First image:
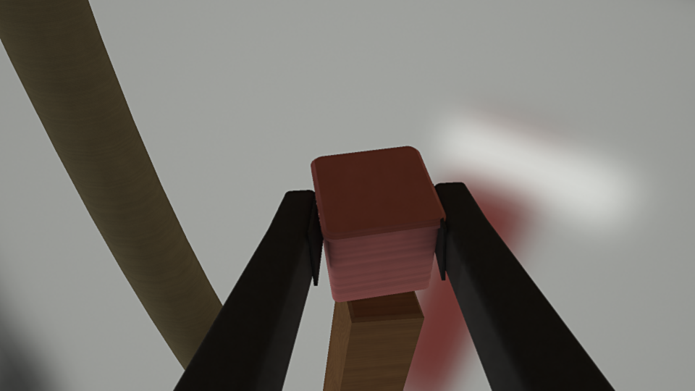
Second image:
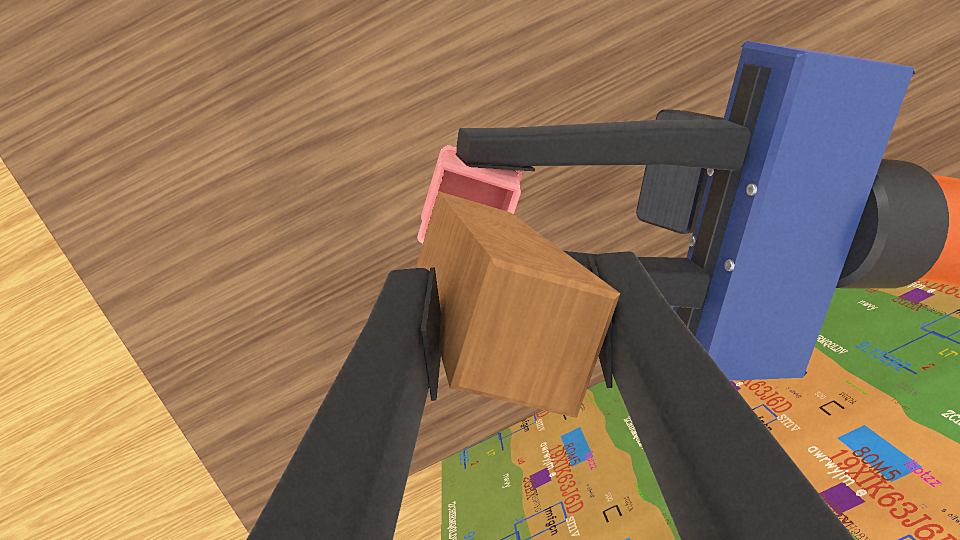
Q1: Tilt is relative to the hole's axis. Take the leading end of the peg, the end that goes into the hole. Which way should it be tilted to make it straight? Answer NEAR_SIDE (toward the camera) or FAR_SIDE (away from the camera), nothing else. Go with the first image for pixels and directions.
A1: NEAR_SIDE
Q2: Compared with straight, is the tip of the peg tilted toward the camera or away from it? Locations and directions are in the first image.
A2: The tip is tilted 9° away from the camera.
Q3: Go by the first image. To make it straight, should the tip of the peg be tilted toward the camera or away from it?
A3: The tip should be tilted 9° toward the camera.
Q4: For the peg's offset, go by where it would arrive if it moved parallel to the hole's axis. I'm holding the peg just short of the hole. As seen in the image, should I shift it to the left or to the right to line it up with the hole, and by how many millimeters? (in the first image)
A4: To the left, 3.0 mm
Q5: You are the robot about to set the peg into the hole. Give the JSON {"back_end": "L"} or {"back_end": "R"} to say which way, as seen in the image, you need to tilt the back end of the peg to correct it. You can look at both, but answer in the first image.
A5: {"back_end": "R"}
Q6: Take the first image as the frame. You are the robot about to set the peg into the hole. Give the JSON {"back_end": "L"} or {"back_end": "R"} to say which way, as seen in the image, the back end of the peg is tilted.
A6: {"back_end": "L"}
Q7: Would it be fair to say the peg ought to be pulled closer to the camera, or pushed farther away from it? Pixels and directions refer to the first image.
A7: pulled
